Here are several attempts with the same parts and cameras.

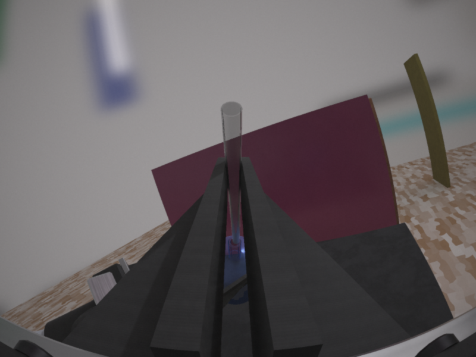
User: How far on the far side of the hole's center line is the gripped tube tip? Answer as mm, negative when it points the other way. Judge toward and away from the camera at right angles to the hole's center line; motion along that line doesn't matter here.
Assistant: 0

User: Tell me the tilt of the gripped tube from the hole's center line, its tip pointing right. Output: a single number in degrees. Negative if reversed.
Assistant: 0
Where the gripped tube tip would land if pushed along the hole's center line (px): (236, 241)
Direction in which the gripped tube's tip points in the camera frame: [0.01, 0.46, 0.89]
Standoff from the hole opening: 2 mm

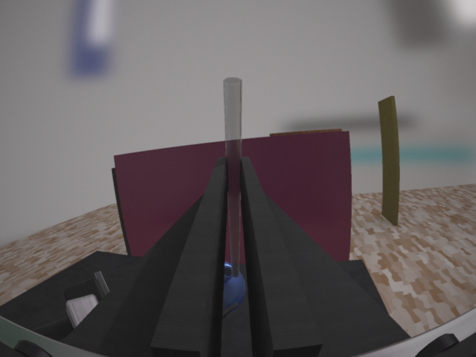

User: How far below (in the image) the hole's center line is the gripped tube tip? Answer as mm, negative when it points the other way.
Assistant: +4

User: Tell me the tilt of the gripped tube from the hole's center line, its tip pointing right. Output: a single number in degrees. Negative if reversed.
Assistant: +17
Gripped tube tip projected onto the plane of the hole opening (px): (233, 276)
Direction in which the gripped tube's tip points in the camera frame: [0.01, 0.69, 0.73]
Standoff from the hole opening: 6 mm

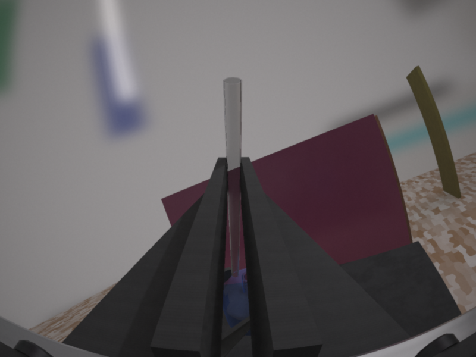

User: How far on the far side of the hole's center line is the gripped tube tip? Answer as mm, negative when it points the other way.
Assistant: -2

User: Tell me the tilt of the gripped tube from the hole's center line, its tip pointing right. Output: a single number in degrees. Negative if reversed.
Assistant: -3
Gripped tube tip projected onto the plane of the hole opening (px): (236, 280)
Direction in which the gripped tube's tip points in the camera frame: [0.01, 0.69, 0.73]
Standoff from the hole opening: 12 mm

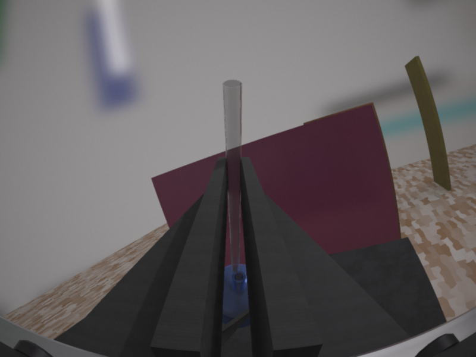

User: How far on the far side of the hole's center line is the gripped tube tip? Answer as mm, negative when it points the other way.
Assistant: +3

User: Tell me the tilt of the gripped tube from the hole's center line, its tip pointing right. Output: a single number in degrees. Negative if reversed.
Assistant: 0
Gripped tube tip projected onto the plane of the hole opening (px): (235, 273)
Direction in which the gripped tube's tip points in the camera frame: [0.01, 0.66, 0.75]

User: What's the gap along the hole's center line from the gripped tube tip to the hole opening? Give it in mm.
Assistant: Hard to tell from this far: roughly 3 to 27 mm. A closer look would help.

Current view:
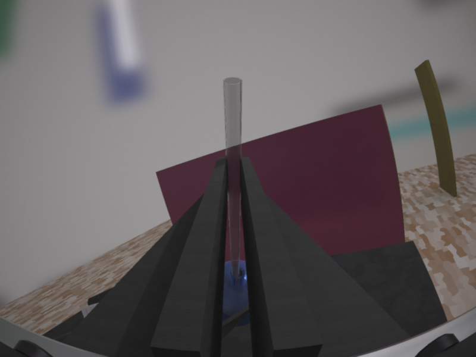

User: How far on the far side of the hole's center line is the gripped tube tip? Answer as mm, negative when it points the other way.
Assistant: -1

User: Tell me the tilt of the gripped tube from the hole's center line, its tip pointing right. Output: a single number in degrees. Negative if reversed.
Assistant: 0
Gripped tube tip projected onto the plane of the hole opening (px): (235, 274)
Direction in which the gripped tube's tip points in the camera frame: [0.01, 0.69, 0.73]
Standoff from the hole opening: 0 mm

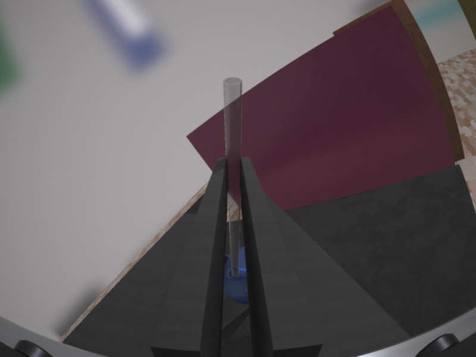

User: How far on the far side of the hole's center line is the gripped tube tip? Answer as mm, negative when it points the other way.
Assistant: -3

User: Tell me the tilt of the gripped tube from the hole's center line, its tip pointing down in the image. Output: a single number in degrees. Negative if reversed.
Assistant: +21
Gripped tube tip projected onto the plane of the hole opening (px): (236, 274)
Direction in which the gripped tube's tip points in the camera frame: [0.01, 0.69, 0.73]
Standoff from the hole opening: 2 mm

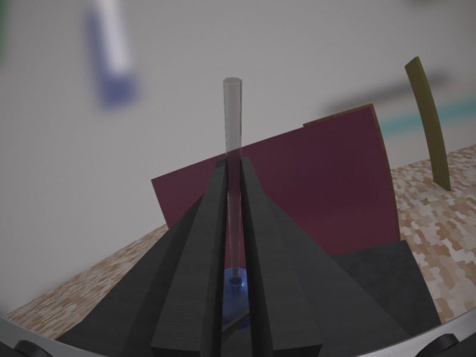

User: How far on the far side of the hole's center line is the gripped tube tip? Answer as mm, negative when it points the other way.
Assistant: 0

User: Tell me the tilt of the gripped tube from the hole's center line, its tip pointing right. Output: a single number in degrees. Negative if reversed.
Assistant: 0
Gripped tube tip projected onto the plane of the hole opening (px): (235, 280)
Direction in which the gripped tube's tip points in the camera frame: [0.01, 0.69, 0.73]

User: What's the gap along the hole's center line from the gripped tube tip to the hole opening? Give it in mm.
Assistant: Hard to tell from this far: roughly 11 to 35 mm. A closer look would help.

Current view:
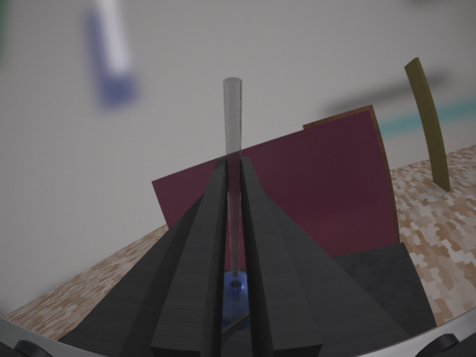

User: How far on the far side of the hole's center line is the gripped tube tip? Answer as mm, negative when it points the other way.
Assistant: 0

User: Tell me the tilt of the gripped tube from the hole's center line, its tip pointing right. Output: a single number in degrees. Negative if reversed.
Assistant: 0
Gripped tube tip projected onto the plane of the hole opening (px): (235, 284)
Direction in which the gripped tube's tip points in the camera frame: [0.01, 0.69, 0.73]

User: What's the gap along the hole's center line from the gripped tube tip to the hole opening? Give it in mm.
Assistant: Hard to tell from this far: roughly 20 to 45 mm. A closer look would help.
